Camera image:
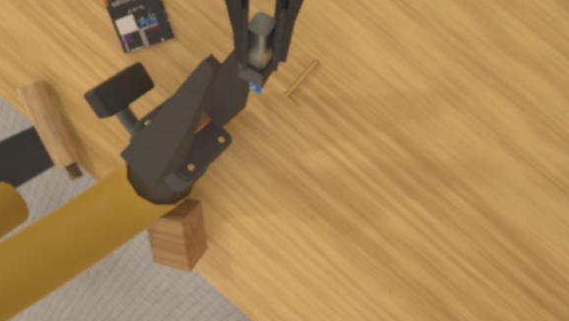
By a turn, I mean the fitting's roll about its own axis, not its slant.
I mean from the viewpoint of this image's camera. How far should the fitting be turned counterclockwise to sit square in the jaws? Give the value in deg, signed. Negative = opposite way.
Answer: 29

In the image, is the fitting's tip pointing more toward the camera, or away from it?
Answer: Away

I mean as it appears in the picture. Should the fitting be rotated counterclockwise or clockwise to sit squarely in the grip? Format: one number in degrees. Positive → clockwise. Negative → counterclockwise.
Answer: -29

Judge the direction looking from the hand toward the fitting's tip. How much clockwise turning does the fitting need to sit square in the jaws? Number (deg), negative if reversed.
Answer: -29

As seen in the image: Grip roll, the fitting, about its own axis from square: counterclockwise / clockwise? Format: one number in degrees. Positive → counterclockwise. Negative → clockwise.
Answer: -29
